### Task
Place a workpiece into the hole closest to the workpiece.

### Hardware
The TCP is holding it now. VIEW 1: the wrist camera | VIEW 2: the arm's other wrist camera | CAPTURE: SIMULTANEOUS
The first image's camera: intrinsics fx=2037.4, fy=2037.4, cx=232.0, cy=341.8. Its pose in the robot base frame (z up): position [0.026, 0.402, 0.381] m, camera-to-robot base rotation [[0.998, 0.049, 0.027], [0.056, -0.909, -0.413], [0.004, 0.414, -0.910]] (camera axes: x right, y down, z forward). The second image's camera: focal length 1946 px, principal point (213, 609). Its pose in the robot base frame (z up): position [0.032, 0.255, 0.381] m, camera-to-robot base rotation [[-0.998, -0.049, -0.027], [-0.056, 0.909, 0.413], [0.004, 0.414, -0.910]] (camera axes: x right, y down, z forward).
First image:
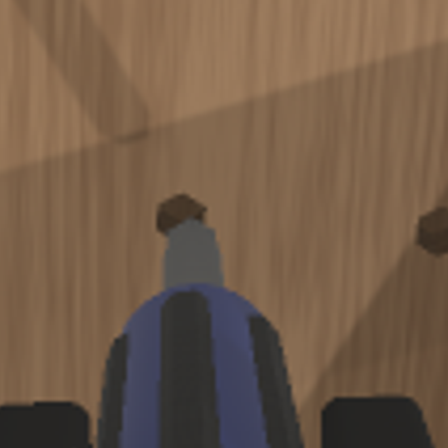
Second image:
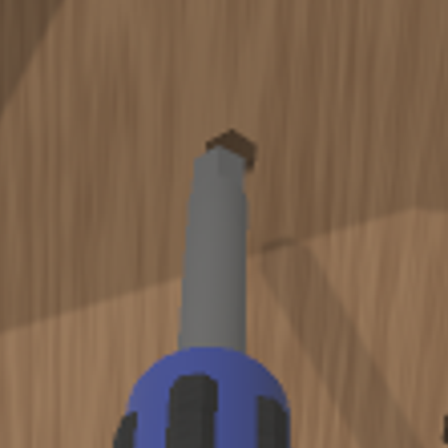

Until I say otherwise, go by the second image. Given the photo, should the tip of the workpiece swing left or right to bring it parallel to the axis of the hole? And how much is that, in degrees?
left, 1°
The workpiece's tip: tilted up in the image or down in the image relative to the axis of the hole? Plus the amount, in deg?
up, 11°
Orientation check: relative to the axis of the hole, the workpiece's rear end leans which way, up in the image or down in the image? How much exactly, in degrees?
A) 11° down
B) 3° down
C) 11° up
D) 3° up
A
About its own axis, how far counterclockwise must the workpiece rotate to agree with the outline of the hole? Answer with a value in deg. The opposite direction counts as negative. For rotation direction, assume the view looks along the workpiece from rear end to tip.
-4
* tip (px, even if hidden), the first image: (191, 243)
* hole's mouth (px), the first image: (181, 218)
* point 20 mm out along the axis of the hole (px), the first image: (178, 277)
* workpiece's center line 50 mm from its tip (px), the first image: (196, 334)
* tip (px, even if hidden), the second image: (219, 171)
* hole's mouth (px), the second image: (230, 157)
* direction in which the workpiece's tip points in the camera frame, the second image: [0.02, -0.58, 0.82]
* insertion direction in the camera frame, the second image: [0.00, -0.41, 0.91]
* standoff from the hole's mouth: 9 mm
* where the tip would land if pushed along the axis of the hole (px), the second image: (218, 157)
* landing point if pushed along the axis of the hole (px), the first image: (192, 219)
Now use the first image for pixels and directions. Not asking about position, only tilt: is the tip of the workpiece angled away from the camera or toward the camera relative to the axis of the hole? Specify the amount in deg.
away, 11°
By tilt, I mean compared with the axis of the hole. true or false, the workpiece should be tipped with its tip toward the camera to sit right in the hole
true
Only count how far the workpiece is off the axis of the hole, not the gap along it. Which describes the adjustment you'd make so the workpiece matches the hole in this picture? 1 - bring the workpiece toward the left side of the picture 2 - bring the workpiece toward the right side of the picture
1
